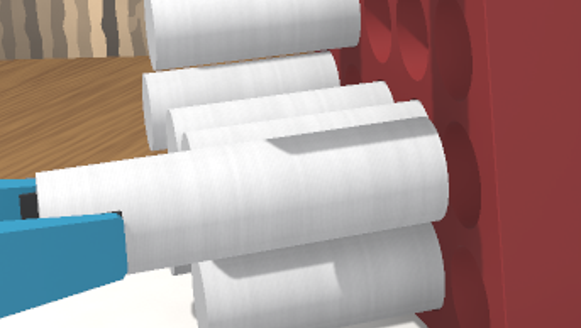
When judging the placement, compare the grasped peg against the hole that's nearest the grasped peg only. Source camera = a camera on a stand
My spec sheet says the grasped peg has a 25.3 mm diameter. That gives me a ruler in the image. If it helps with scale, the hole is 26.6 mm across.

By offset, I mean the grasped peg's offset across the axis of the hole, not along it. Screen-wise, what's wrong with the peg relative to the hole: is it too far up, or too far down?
It's too far up on the screen.
